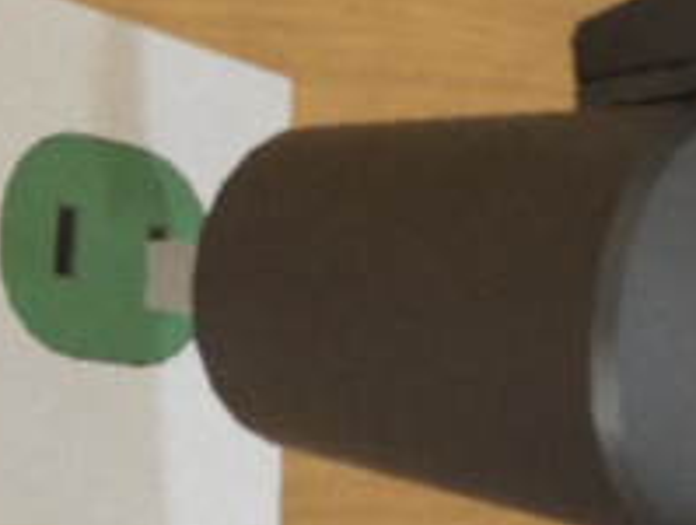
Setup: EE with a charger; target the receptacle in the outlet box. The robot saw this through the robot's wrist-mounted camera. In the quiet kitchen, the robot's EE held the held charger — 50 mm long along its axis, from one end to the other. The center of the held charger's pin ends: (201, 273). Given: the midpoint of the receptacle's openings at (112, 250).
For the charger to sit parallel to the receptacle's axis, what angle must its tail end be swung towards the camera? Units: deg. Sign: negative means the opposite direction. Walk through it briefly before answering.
Leading end at (201, 273)
30 mm back along its center line: (466, 300)
If it were straight, that would be at (485, 243)
The difference has a component of 21.4 px towards the camera
At about 7.5 px/mm, that's 21.4 / 7.5 = 2.9 mm
Its tail end leans asin(2.9 / 30) = 6° that way, so its leading end points away from the camera
Answer: -6

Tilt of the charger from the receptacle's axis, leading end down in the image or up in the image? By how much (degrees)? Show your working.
Leading end at (201, 273)
30 mm back along its center line: (466, 300)
If it were straight, that would be at (485, 243)
The difference has a component of 53.8 px down in the image
At about 13.23 px/mm, that's 53.8 / 13.23 = 4.1 mm
Its tail end leans asin(4.1 / 30) = 8° that way, so its leading end points up in the image
Answer: up, 8°

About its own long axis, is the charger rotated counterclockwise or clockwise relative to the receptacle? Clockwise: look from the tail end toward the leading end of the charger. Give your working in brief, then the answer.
Across its leading end, its midline runs from (200, 306) to (202, 241)
Matched to the receptacle, that would run from (196, 305) to (206, 242)
So it's rolled about 8° counterclockwise
Answer: counterclockwise
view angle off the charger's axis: 41°
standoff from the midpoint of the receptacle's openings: 12.7 mm
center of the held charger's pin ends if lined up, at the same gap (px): (198, 238)
